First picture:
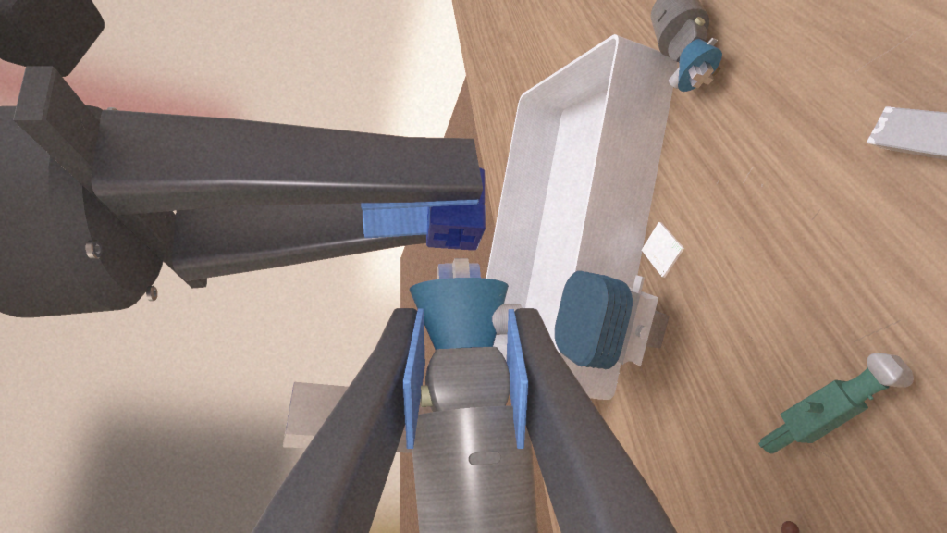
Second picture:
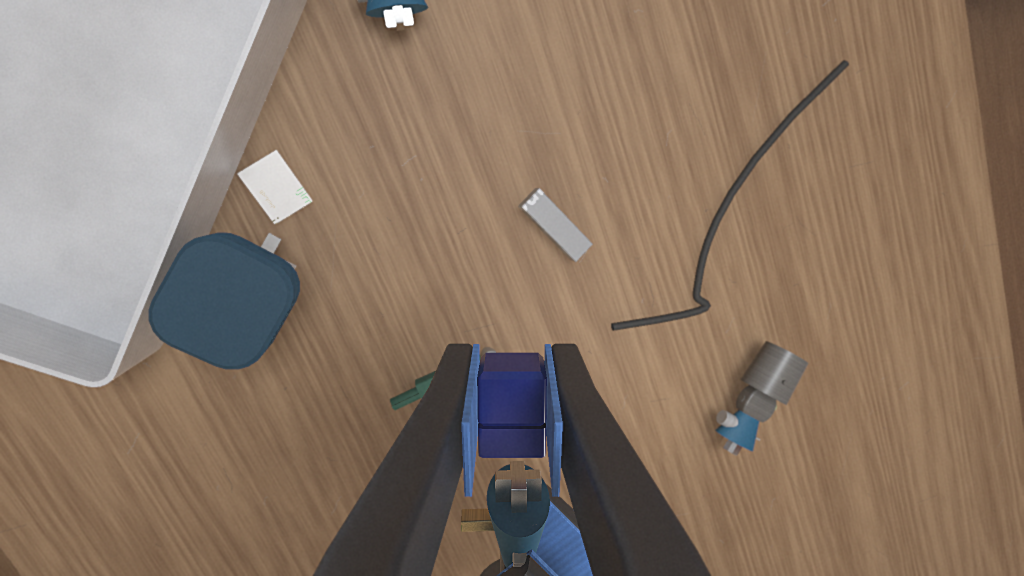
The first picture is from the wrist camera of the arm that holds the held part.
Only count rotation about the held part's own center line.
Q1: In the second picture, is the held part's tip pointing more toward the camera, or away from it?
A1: toward

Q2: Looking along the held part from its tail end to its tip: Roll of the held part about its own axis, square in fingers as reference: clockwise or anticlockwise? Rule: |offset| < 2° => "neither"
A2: clockwise

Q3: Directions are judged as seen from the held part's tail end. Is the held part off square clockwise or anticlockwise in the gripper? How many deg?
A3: clockwise, 10°

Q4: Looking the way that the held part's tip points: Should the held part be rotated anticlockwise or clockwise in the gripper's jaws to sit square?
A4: anticlockwise
